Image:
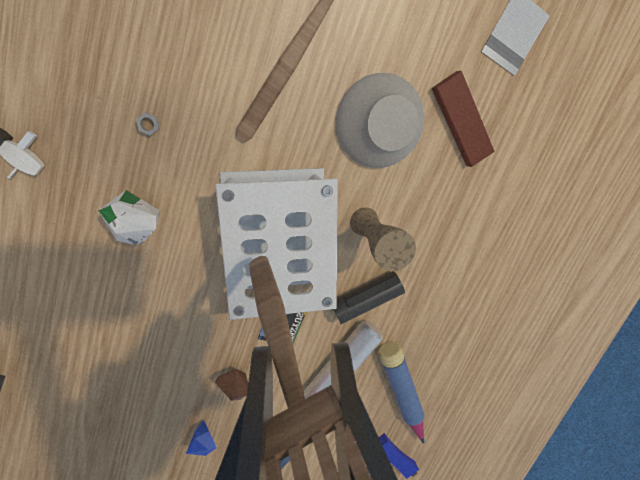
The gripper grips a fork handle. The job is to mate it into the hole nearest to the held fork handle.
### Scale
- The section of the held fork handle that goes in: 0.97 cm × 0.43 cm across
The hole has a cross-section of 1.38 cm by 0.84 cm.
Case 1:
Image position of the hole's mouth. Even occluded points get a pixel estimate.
(254, 246)
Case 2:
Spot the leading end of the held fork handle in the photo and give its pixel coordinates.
(257, 259)
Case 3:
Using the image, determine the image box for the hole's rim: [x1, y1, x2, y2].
[240, 238, 268, 254]
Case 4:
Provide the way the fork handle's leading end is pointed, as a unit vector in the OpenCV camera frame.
[-0.25, -0.30, 0.92]
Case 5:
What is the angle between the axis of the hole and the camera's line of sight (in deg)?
20 degrees
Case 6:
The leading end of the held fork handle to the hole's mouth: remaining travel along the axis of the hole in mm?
14.2 mm
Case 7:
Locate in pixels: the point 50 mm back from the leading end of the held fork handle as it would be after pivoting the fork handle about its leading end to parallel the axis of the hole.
(262, 314)
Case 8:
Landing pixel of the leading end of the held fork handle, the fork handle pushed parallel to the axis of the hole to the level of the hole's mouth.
(256, 249)
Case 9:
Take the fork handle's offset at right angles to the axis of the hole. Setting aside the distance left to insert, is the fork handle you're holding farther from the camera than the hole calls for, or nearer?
Farther
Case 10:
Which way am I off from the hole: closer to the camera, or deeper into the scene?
Deeper into the scene.
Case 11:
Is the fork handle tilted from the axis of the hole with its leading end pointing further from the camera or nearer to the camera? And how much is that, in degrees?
Further, 1 degree
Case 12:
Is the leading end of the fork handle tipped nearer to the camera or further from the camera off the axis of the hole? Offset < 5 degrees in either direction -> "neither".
neither
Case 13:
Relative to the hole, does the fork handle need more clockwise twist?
Yes.
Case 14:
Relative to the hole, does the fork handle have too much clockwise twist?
No.
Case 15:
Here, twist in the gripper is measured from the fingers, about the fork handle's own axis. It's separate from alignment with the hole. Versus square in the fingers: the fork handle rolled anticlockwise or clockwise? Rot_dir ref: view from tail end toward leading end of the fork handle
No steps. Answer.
Anticlockwise
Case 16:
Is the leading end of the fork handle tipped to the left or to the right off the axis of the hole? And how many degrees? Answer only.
Left, 4 degrees
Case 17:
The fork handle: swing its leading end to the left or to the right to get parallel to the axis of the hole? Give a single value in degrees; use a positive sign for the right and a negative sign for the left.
4
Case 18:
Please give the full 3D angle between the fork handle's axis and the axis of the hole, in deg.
4 degrees
